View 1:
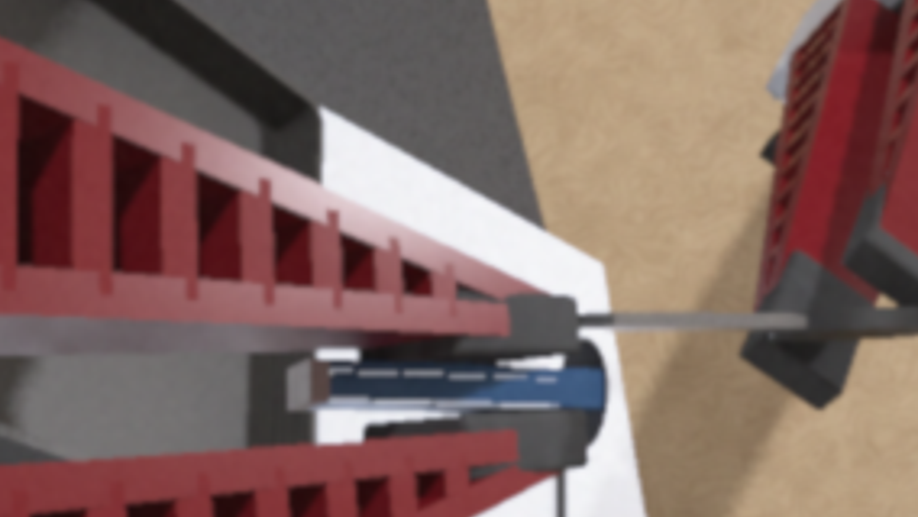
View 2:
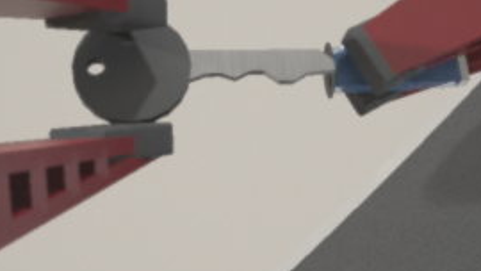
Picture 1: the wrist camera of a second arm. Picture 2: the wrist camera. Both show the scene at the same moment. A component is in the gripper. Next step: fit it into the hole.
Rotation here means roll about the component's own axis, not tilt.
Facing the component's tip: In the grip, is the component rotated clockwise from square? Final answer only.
Yes
